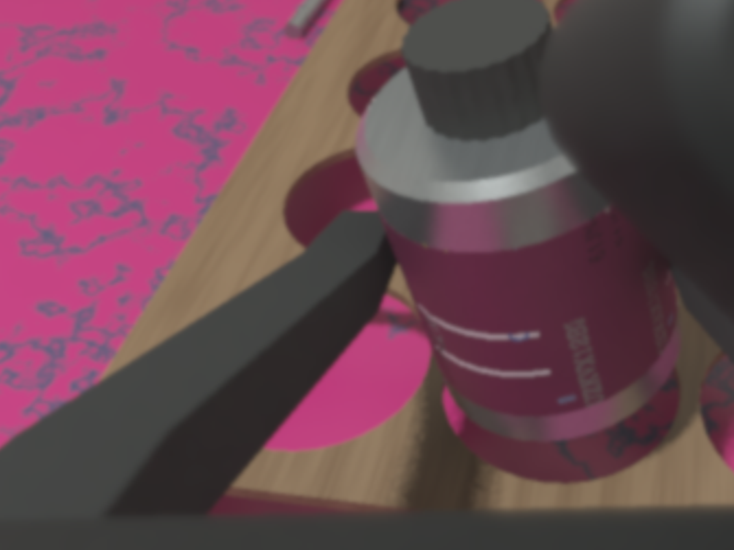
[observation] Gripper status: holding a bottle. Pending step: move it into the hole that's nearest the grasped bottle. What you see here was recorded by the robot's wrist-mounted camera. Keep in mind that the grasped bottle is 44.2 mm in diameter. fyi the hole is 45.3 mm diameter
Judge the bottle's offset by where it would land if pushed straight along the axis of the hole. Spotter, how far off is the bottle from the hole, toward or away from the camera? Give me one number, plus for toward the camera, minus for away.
+2 mm

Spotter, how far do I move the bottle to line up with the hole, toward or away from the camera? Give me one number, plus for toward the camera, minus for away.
-2 mm

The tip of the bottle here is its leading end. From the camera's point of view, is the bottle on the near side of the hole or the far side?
The near side.

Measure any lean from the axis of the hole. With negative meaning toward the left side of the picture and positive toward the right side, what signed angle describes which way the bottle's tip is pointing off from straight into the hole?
+11°

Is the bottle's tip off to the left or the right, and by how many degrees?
The right, 11°

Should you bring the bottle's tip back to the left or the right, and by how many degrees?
The left, 11°
